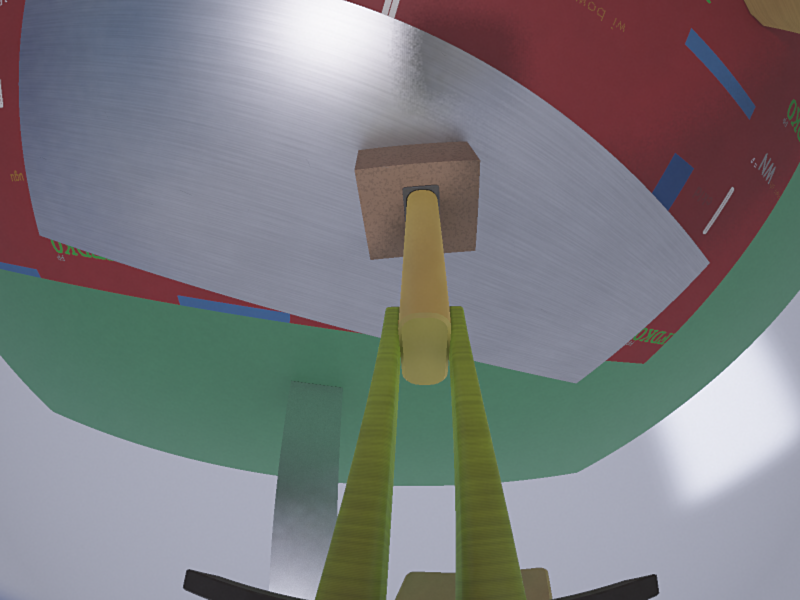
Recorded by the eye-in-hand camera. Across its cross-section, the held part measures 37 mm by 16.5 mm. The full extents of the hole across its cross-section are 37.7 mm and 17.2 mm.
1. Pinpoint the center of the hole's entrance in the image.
(422, 218)
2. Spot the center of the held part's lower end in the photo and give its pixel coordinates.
(422, 219)
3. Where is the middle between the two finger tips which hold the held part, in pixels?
(424, 315)
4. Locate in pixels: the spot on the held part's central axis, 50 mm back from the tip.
(423, 271)
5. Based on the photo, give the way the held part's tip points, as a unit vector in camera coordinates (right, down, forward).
[0.05, -0.67, 0.74]
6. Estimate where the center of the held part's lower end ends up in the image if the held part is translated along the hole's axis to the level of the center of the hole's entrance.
(422, 218)
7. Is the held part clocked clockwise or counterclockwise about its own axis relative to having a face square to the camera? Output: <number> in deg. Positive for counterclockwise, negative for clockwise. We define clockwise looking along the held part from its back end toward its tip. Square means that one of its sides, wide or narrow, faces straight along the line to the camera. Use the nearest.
0
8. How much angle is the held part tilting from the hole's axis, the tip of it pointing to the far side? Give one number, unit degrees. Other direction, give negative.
5
